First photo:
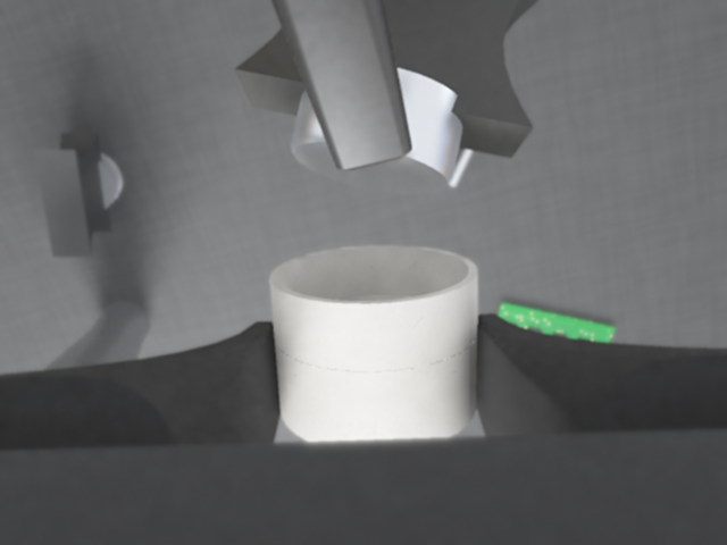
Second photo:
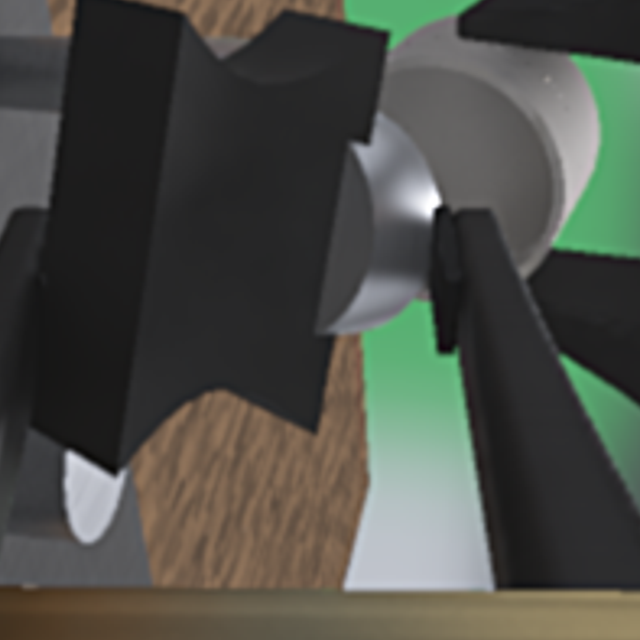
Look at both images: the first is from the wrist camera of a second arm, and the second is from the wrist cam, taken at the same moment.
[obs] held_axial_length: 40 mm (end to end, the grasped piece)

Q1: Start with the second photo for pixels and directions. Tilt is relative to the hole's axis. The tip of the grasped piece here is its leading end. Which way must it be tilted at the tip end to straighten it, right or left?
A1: left
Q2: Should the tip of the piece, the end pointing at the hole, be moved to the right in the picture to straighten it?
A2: No
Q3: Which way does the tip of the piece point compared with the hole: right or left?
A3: Right
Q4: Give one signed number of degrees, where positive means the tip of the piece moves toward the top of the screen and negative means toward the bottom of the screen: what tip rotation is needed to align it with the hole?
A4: 14
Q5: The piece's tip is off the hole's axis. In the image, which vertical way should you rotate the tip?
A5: Up
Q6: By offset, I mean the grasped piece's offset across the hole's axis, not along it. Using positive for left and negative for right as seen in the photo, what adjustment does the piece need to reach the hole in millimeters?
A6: -5.5 mm
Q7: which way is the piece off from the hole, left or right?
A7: left
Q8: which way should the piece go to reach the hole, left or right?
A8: right
